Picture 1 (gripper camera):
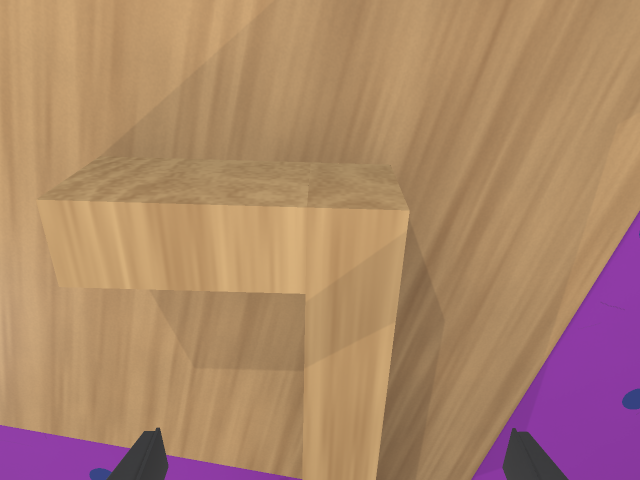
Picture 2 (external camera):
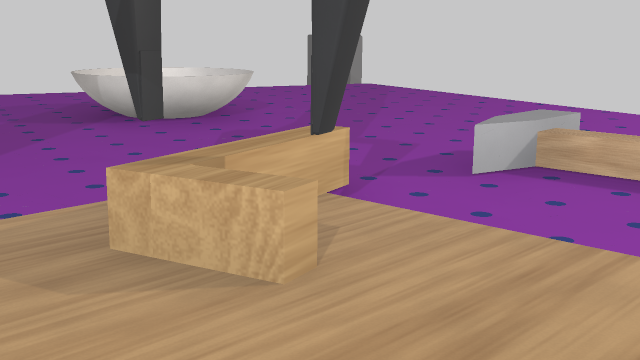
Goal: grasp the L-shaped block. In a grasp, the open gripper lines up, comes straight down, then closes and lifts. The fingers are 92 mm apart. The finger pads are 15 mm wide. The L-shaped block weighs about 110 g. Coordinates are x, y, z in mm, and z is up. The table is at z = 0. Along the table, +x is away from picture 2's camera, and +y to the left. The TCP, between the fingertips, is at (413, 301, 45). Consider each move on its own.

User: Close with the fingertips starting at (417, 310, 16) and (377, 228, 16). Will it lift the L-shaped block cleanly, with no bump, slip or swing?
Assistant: No.

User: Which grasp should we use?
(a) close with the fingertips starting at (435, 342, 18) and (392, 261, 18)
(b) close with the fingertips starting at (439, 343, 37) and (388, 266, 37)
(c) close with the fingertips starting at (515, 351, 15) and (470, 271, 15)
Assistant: (a)
